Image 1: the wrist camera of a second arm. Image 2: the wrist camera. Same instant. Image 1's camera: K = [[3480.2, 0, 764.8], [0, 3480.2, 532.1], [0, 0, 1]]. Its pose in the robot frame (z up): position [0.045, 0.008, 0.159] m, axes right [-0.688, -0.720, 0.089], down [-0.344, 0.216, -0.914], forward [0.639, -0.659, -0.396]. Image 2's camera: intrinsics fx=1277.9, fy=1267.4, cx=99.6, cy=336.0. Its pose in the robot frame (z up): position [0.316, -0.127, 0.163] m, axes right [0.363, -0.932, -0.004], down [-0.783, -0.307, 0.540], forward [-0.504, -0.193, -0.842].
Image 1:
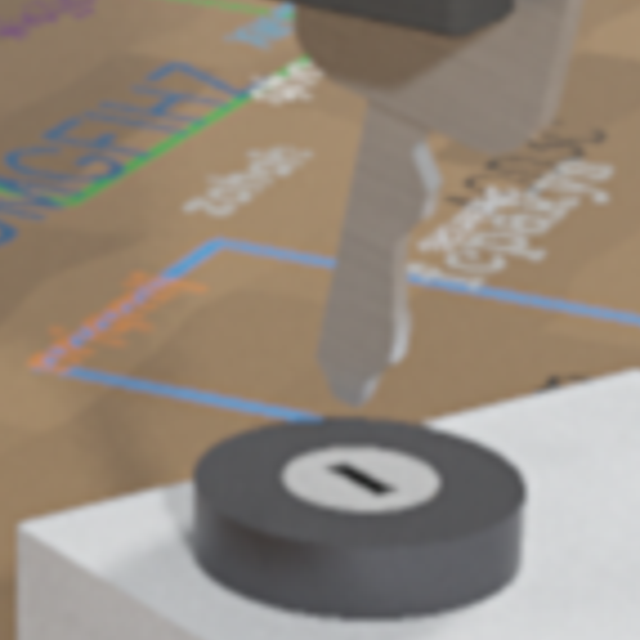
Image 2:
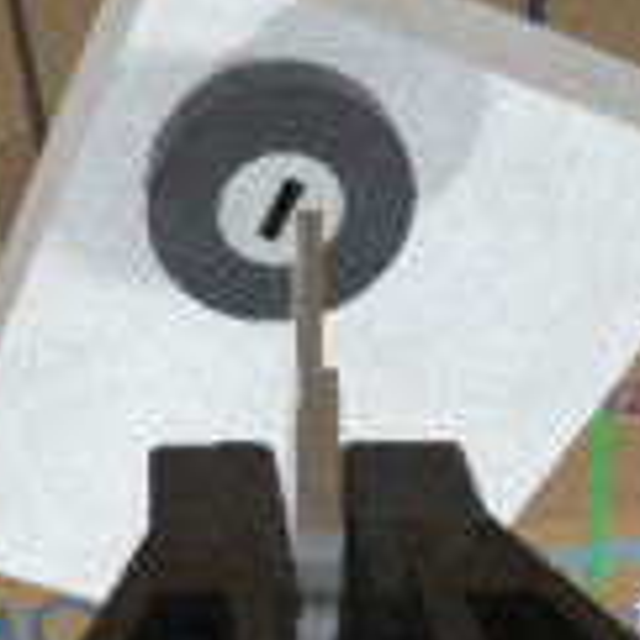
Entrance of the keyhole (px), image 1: [361, 479]
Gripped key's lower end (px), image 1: [352, 398]
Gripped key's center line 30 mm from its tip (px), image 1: [415, 100]
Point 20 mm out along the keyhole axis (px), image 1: [371, 262]
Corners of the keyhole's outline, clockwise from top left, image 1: [322, 467], [345, 461], [400, 491], [376, 497]
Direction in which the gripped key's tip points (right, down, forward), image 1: [-0.24, 0.79, 0.56]
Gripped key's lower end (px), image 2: [307, 218]
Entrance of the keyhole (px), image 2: [280, 210]
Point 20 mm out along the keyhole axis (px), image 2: [305, 305]
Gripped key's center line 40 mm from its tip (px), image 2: [305, 536]
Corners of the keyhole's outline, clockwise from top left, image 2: [285, 175], [307, 183], [276, 243], [254, 235]
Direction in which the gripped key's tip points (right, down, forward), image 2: [0.12, -0.71, 0.69]
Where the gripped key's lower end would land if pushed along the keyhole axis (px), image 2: [299, 190]
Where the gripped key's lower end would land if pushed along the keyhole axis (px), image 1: [348, 466]

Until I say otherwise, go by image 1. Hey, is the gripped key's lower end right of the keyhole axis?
No

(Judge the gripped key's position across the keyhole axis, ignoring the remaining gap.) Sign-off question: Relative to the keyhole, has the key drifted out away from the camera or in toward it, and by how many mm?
Out away from the camera, 2.7 mm

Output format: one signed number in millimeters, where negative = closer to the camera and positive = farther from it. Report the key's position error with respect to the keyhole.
2.7

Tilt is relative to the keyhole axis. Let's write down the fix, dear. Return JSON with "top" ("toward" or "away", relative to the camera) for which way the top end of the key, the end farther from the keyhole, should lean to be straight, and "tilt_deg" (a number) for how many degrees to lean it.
{"top": "away", "tilt_deg": 12}

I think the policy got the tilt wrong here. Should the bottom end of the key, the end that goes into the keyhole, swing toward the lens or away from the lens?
toward

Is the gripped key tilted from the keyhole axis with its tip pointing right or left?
Left

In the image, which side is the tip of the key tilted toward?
Left

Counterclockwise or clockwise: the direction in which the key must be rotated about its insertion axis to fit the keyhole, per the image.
clockwise

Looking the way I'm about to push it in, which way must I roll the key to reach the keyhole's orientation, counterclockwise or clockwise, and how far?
Clockwise, 22°.

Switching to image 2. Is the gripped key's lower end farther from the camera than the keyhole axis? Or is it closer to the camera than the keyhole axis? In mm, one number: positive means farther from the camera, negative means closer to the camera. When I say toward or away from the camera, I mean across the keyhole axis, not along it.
-1.7

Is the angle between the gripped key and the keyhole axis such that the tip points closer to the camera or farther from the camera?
Closer
